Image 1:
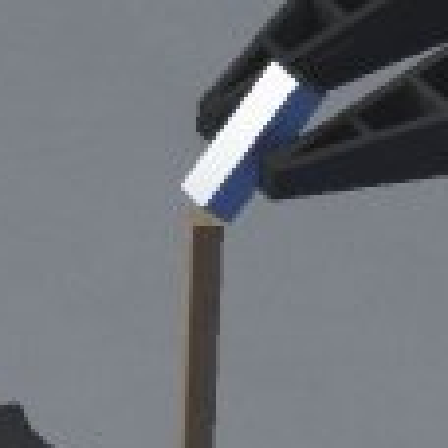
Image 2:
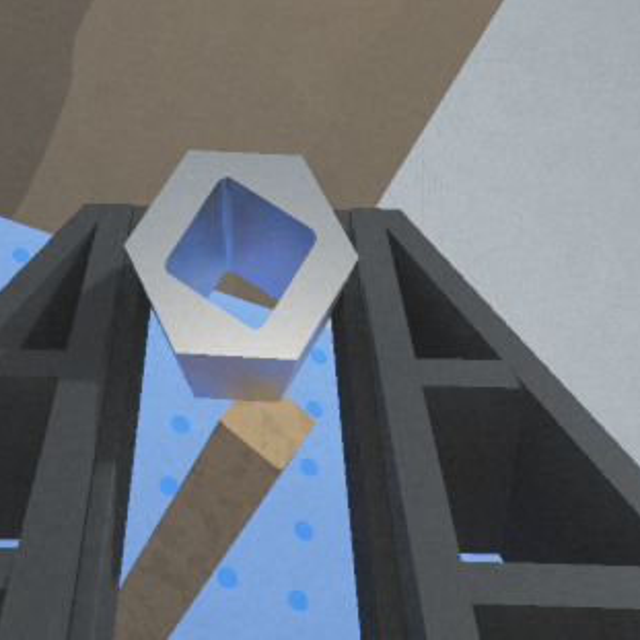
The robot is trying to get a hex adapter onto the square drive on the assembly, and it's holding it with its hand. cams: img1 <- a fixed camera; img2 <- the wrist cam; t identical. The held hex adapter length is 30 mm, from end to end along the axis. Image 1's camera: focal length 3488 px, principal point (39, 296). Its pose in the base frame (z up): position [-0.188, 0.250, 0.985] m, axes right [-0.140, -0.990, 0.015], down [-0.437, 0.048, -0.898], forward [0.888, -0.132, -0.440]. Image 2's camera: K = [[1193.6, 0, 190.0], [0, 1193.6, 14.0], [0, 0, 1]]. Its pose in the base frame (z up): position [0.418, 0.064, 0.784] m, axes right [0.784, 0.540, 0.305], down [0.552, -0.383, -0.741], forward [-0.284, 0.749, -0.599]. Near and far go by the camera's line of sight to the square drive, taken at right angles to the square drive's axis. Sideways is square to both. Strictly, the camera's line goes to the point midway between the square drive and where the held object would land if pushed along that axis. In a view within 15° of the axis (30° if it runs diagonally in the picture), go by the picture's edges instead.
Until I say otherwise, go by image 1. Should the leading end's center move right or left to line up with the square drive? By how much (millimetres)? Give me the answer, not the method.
Left, 0.4 mm

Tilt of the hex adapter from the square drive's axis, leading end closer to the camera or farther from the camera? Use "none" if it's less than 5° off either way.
Closer

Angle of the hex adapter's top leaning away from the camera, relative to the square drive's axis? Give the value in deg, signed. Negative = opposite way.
9

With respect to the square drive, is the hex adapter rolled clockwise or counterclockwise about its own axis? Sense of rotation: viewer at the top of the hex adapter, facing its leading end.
Counterclockwise

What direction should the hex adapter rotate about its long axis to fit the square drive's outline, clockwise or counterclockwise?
Clockwise

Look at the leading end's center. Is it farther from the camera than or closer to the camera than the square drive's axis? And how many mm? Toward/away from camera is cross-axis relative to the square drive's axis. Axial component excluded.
Closer, 6.1 mm
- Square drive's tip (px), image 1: (205, 219)
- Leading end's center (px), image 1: (207, 203)
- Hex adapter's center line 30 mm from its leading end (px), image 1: (300, 79)
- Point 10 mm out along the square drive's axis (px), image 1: (206, 172)
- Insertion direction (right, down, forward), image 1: [-0.02, 0.90, 0.44]
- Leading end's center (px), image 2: (240, 324)
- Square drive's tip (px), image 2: (269, 420)
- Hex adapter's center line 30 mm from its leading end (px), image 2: (240, 252)
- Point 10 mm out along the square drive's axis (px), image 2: (313, 351)
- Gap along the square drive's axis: 6.1 mm
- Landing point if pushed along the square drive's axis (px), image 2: (216, 367)
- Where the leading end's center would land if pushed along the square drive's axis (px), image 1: (206, 232)
